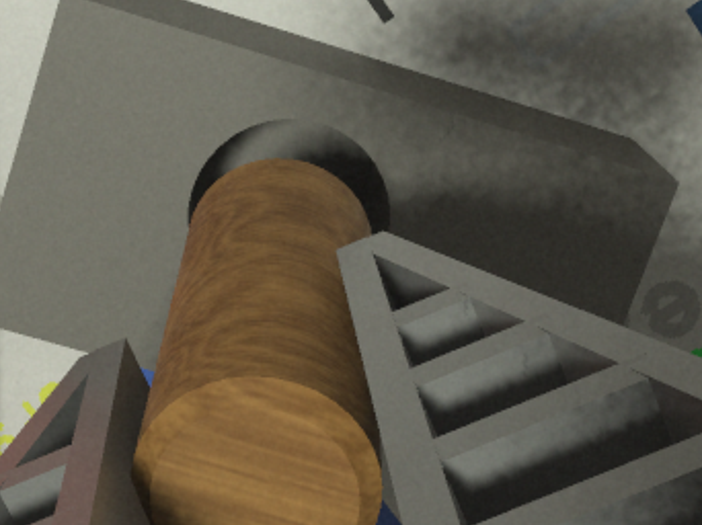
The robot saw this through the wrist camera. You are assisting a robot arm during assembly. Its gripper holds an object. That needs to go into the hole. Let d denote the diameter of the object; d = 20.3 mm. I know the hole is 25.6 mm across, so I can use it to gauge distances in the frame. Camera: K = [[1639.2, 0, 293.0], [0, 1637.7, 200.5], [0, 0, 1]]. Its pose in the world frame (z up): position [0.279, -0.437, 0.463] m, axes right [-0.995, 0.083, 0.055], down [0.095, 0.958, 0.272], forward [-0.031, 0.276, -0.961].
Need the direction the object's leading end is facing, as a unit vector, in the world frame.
[-0.09, -0.08, -0.99]
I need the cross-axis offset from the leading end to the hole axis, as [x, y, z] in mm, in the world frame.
[-1.9, 4.8, 0.0]
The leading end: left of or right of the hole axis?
left
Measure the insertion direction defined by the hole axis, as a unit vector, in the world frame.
[0.00, 0.00, -1.00]
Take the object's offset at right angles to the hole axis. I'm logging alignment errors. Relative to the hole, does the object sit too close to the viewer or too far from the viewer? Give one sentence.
It sits too close to the viewer.
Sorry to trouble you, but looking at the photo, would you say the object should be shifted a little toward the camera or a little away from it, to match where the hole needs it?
away
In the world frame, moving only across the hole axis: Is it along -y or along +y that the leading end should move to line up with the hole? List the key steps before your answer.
Move right ≈ 1.5 mm, along [-1.00, -0.08, 0.00]
Move farther from the camera ≈ 4.9 mm, along [-0.08, 1.00, 0.00]
y: 1.5 × -0.08 + 4.9 × 1.0 = 4.8 mm
Answer: +y
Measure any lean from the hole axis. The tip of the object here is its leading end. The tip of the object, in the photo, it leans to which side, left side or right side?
right
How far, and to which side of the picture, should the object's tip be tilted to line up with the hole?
6° to the left
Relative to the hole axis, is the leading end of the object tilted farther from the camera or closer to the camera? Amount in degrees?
closer, 4°
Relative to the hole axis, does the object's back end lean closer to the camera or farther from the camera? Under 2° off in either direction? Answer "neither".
farther
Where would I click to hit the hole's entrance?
(289, 217)
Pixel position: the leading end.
(280, 239)
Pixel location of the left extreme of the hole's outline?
(189, 235)
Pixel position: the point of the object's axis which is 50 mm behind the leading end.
(258, 463)
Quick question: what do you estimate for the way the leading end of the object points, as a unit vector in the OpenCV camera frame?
[0.03, -0.35, 0.94]
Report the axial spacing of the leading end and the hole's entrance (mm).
24.0 mm
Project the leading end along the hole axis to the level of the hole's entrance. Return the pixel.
(271, 182)
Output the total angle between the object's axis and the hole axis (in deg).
7°
